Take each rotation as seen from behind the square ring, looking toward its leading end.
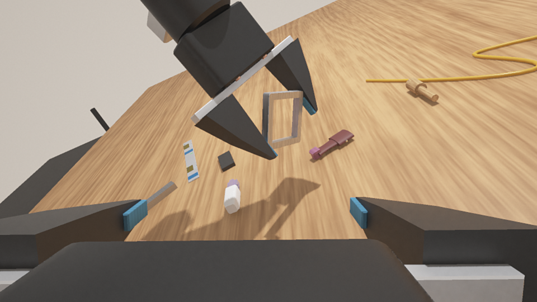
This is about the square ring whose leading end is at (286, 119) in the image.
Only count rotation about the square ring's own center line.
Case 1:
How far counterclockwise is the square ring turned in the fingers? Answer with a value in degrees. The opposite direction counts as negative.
29.6

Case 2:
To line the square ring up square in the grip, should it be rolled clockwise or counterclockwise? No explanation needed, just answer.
clockwise
